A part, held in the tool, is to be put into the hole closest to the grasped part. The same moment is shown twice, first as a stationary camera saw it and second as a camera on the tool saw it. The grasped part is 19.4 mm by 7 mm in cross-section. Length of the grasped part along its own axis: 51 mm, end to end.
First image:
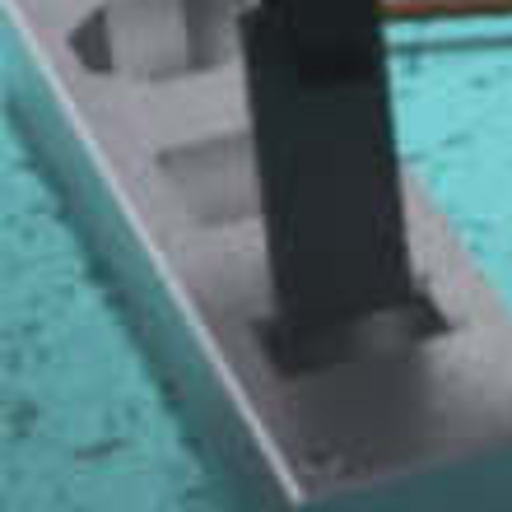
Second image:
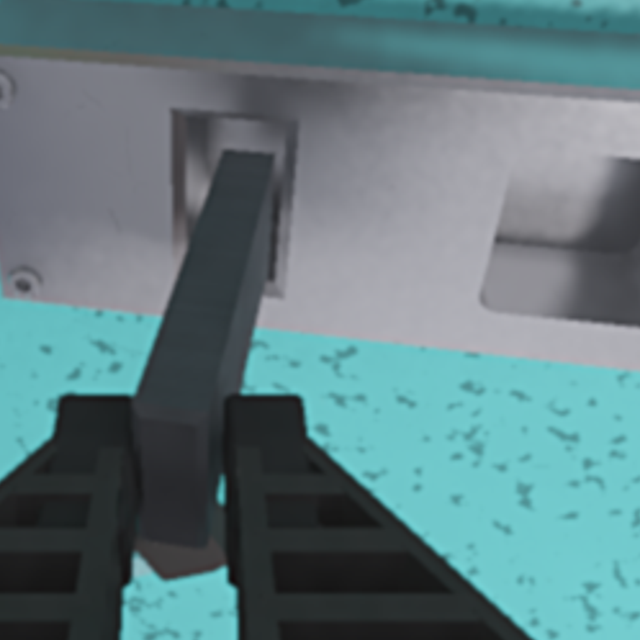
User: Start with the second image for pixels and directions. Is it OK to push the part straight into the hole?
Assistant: Yes. It's lined up and straight, so push it straight in.
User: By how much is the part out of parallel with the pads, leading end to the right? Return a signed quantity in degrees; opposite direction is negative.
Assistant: 11
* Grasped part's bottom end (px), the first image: (345, 311)
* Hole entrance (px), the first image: (357, 325)
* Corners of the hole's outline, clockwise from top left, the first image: (257, 325), (426, 279), (457, 324), (285, 372)
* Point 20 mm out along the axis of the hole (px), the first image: (342, 207)
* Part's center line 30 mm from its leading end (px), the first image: (324, 135)
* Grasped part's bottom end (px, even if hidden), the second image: (247, 210)
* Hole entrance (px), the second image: (231, 209)
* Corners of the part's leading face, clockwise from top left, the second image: (230, 152), (269, 155), (262, 263), (227, 260)
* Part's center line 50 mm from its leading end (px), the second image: (172, 475)
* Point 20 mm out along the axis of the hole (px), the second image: (207, 291)
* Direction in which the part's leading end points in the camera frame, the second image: [0.19, -0.61, 0.77]
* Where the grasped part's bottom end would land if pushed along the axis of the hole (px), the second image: (248, 206)
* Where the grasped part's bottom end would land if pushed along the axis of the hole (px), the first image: (346, 318)
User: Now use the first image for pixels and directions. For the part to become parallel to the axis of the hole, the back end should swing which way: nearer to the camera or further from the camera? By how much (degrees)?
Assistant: Further, 1 degree
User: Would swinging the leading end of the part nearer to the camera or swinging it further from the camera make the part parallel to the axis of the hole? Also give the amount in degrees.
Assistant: Nearer, 1 degree
